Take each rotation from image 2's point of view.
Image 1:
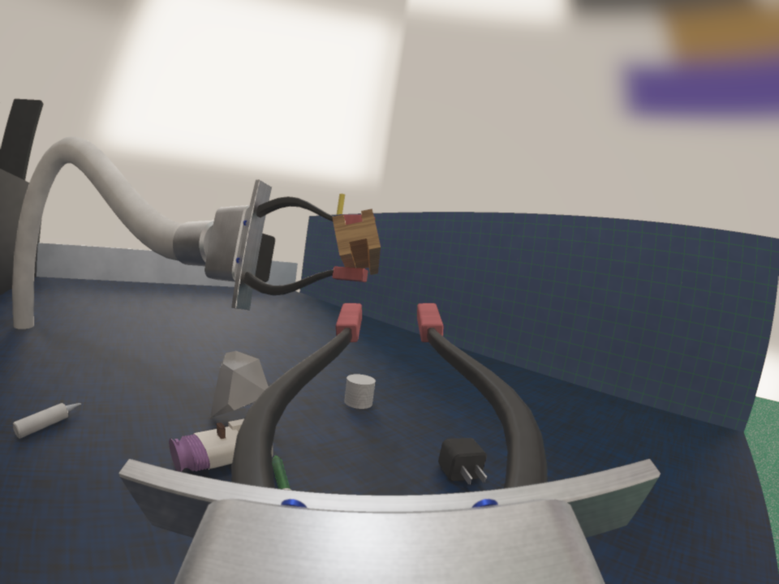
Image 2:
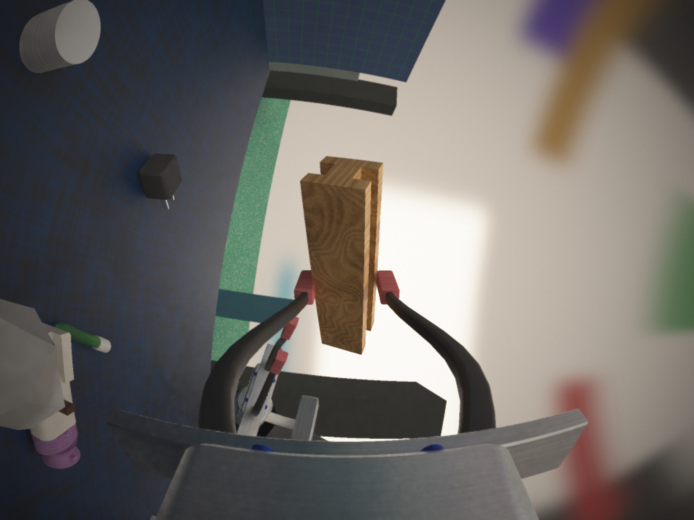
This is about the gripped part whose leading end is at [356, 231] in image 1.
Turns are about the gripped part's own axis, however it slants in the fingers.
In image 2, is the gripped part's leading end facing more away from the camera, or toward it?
Away
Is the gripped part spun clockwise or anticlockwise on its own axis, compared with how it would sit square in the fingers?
Clockwise
